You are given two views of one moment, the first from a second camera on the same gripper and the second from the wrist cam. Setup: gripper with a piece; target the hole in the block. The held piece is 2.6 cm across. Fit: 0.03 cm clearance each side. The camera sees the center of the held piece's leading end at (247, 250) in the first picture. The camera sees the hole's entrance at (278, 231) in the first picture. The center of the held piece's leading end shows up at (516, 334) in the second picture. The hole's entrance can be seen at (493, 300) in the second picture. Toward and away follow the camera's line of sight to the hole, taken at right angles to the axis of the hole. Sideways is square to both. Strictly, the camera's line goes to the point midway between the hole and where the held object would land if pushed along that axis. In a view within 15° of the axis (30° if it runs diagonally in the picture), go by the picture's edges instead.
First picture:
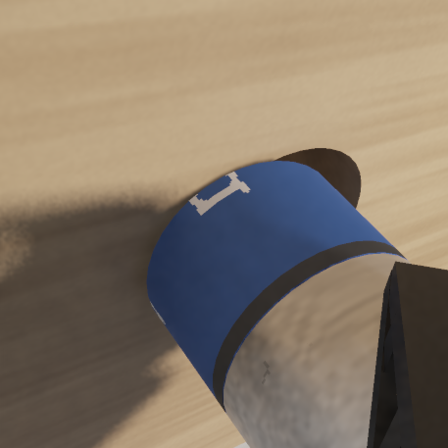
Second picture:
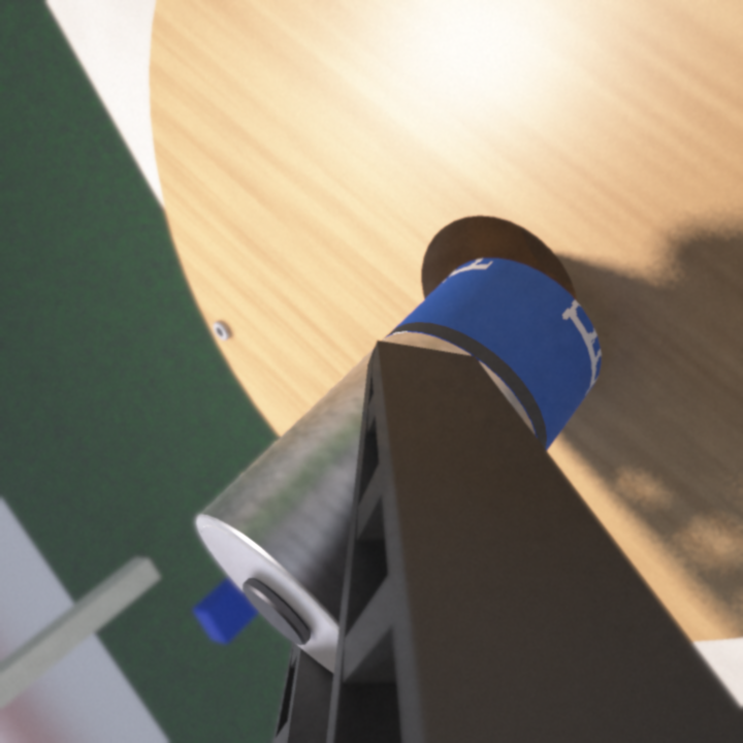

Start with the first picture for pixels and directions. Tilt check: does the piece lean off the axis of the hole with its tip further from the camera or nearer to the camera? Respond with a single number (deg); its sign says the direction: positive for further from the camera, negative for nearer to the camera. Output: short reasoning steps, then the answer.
If it were straight, the piece would be seen about 58° from end-on
It's seen about 50° from end-on
Its rear end leans 58 - 50 = 8° nearer to the camera, so its tip points further from the camera
Final answer: 8

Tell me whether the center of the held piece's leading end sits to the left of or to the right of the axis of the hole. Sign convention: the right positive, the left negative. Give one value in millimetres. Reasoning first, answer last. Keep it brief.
Tip at (247, 250), hole at (278, 231)
Gap along the axis ≈ 1.8 mm
Pushed straight in, it lands at (239, 241)
Its miss has a component of 36.2 px to the left
Scale that way ≈ 7.99 px/mm
Offset = 36.2 / 7.99 = 4.5 mm
Final answer: -4.5

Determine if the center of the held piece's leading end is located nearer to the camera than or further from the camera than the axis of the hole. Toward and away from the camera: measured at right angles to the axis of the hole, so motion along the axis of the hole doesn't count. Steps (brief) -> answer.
The first picture: tip at (247, 250), hole at (278, 231)
The second picture: tip at (516, 334), hole at (493, 300)
Let g be the gap along the axis, d the offset away from the first picture's camera, and s the offset to the right in the first picture
s ≈ -4.5 mm
In the first picture it looks -0.6 mm out along the axis: 0.85 g + 0.52 d + 0.01 s = -0.6
In the second picture it looks 0.7 mm out along the axis: 0.66 g - 0.52 d + 0.54 s = 0.7
Solving: g = 1.7 mm, d = -3.9 mm
Final answer: nearer
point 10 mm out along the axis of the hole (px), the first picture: (322, 285)
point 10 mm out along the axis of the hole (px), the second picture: (457, 332)
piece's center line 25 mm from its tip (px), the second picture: (417, 448)
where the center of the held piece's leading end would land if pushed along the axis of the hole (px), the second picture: (522, 328)
